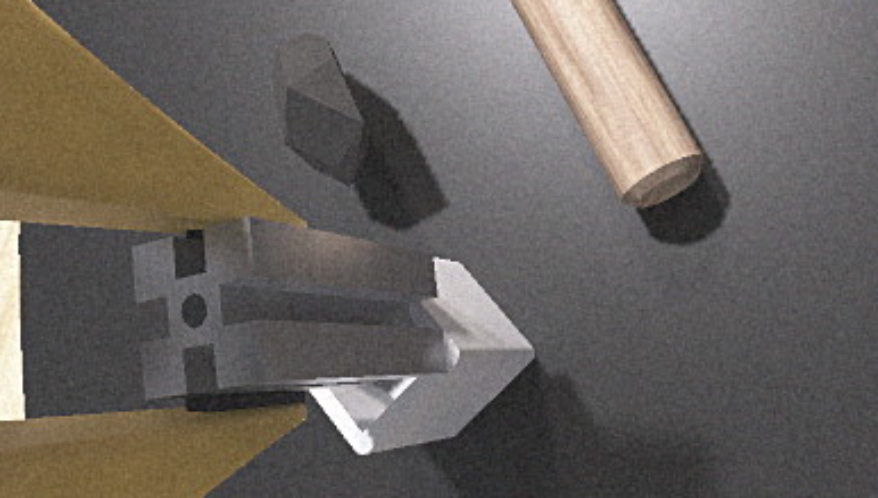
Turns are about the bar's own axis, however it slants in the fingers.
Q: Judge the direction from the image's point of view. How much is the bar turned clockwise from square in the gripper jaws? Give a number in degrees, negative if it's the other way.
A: -9

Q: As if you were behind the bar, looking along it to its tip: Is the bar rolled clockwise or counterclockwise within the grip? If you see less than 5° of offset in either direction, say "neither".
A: Counterclockwise
